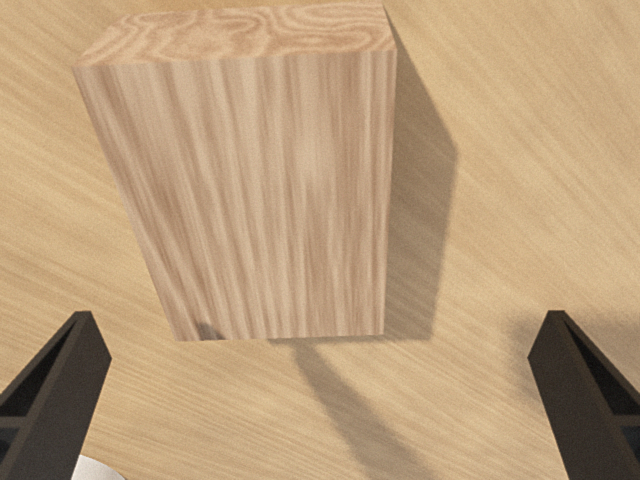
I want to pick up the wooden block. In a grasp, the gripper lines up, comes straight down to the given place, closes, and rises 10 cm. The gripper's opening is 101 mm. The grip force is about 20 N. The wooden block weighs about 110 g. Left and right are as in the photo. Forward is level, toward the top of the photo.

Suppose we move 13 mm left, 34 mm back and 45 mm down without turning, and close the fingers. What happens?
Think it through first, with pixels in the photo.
Open fingertips: (134, 293) and (427, 293)
Their height above the table: 11 mm
Way in: clear.
The fingers overlap it by 22 mm from their tips.
Width at the pads: 63 mm
Once gripped, the pads press on it head-on.
Weight: about 110 g
Center of mass: (265, 191), 42 mm horizontally from the middle of where it's gripped
The pads can hold that.
Answer: It's held firmly, and lifts cleanly.

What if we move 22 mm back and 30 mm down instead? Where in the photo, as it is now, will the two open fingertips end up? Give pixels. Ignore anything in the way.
(154, 302) and (484, 301)

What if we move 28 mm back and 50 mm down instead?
(172, 270) and (466, 270)
